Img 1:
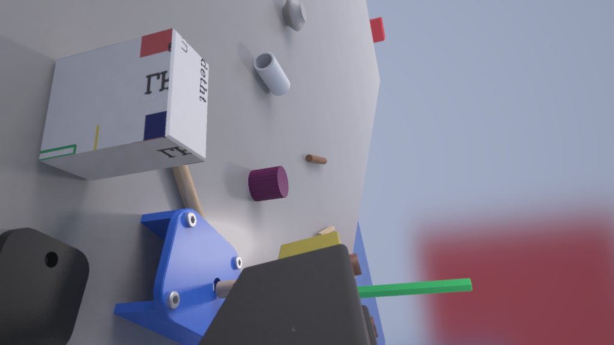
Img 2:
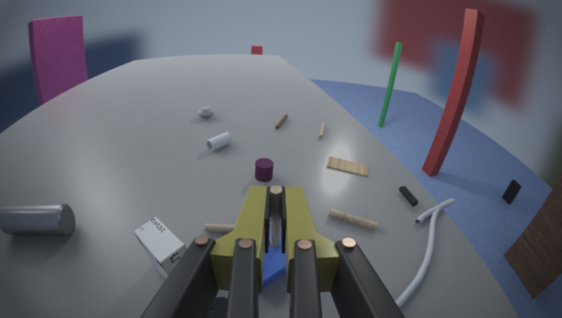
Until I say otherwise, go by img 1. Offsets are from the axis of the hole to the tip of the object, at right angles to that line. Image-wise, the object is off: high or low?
Low
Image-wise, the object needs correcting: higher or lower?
Higher
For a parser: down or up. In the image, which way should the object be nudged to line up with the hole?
up
